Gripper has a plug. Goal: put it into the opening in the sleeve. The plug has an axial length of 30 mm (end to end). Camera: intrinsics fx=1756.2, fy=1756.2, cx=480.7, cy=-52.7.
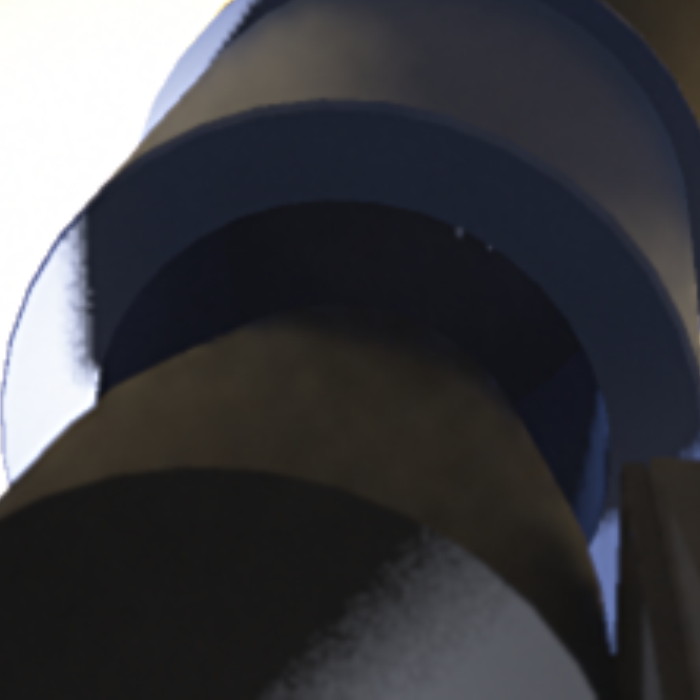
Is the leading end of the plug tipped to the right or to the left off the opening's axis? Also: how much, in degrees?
0°
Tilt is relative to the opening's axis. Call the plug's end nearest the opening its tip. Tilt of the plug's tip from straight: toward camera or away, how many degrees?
Away, 6°
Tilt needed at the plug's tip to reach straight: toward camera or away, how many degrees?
Toward, 6°
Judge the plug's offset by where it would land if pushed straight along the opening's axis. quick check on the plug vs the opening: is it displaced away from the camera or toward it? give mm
away from the camera, 1 mm
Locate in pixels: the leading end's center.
[339, 501]
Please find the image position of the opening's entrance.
[347, 449]
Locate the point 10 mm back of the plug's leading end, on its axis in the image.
[308, 595]
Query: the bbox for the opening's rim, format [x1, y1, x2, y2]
[92, 199, 610, 685]
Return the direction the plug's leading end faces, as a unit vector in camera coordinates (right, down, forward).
[0.05, -0.09, 0.99]
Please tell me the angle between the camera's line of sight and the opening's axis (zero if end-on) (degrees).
28
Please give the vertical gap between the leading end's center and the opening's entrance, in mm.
3
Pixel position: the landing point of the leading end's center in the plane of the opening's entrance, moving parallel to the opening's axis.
[347, 476]
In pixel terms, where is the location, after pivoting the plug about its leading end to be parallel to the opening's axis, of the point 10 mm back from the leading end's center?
[301, 617]
